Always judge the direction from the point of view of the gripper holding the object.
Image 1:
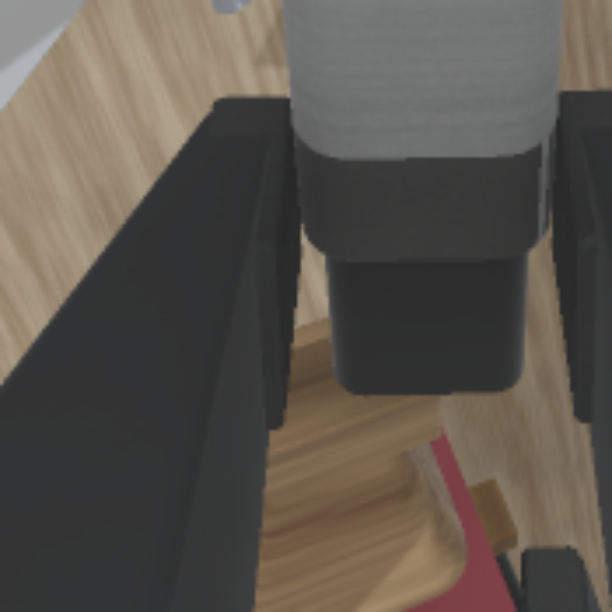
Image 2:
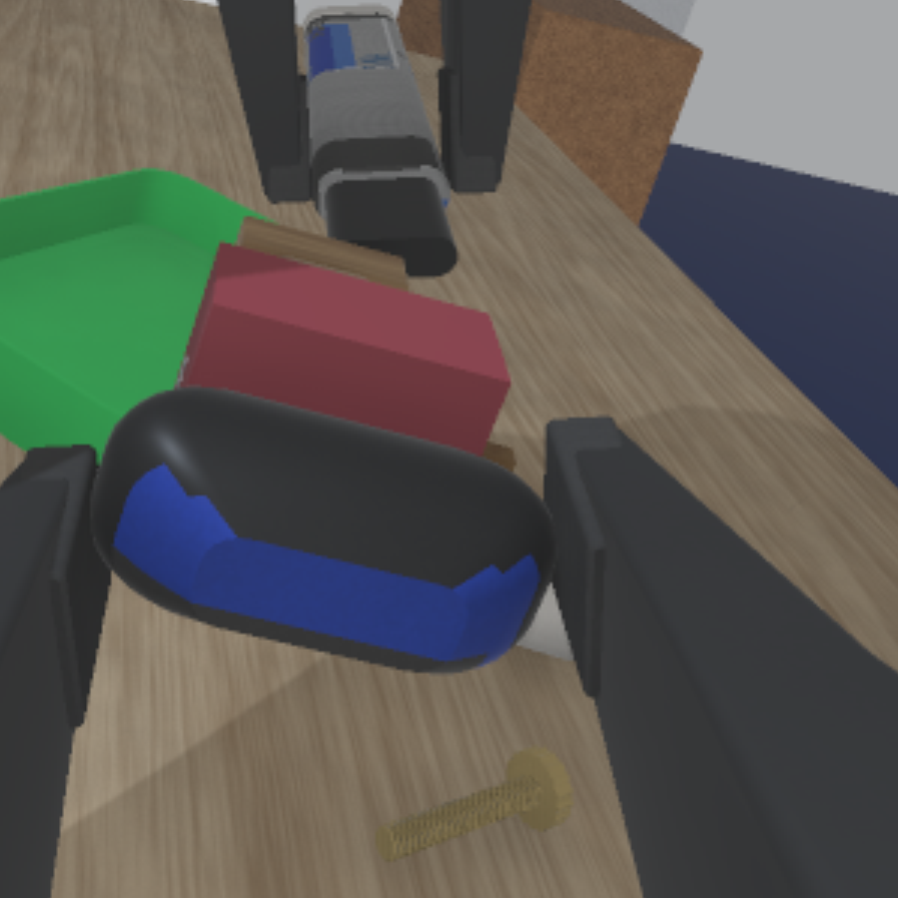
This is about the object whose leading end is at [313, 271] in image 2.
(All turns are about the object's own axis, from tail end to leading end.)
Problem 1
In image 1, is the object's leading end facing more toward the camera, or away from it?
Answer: toward
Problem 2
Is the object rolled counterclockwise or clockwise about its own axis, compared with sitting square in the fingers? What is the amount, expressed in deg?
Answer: clockwise, 20°
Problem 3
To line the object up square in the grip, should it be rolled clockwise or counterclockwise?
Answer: counterclockwise
